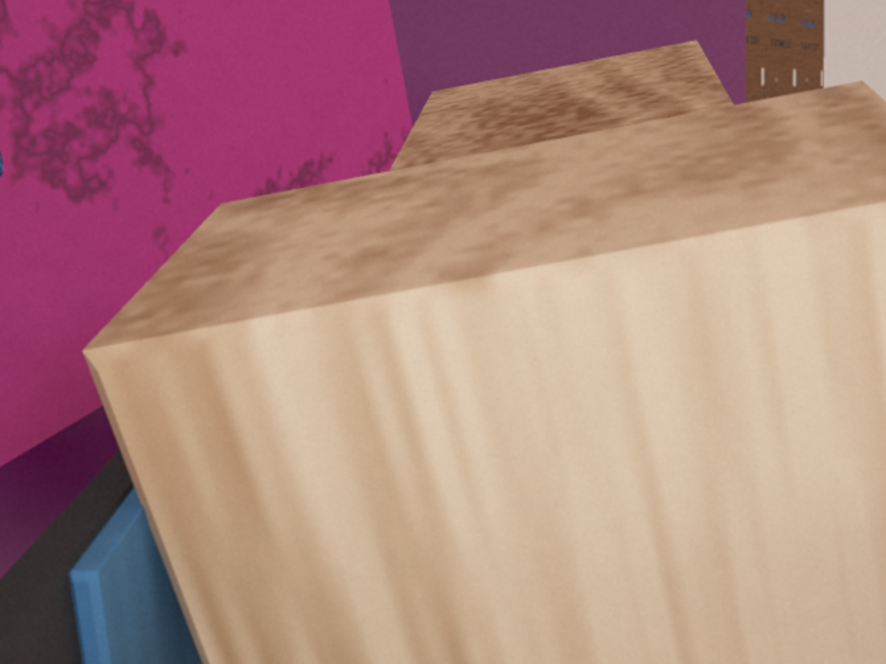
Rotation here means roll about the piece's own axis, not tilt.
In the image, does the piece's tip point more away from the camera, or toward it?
Away
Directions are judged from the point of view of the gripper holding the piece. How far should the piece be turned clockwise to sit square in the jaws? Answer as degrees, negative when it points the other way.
11
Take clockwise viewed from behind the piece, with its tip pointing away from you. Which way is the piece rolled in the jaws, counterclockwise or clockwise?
Counterclockwise
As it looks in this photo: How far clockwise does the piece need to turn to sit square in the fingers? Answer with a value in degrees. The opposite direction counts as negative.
11
